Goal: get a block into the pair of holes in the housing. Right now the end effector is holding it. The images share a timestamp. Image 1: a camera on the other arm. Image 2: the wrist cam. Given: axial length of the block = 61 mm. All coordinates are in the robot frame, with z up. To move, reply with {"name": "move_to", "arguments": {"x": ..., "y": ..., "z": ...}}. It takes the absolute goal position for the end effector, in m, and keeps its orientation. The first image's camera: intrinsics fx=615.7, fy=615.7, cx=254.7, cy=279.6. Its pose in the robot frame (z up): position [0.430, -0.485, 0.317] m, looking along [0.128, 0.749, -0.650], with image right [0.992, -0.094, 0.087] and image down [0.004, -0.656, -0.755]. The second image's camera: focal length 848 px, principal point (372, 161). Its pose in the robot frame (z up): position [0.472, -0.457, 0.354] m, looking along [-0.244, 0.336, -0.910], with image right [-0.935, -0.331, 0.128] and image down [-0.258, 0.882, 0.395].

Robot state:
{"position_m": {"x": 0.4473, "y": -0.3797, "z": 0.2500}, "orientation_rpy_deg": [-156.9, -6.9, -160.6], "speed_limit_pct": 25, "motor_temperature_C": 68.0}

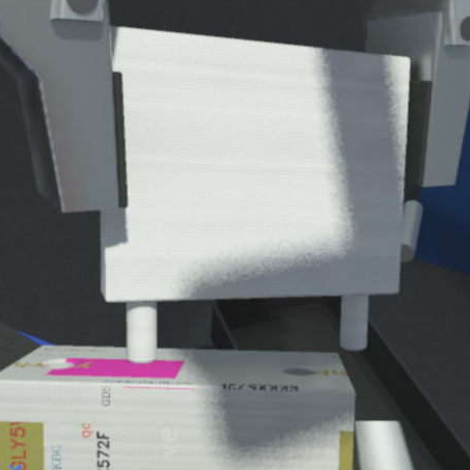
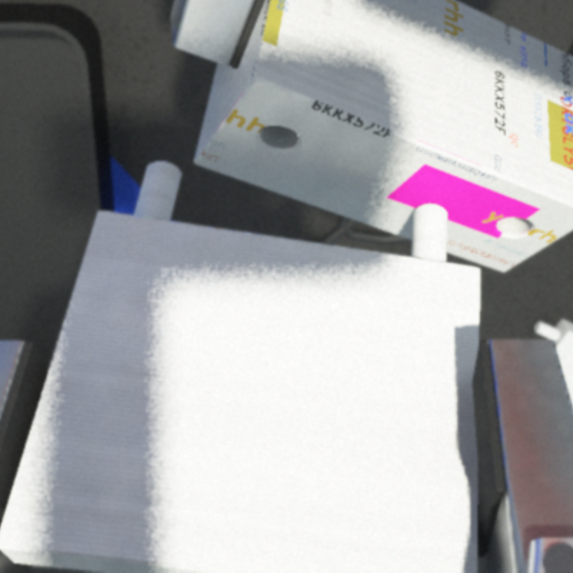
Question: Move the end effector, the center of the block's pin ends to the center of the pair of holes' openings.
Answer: {"name": "move_to", "arguments": {"x": 0.4317, "y": -0.3873, "z": 0.2549}}
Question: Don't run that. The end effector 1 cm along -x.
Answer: {"name": "move_to", "arguments": {"x": 0.4373, "y": -0.3797, "z": 0.2500}}
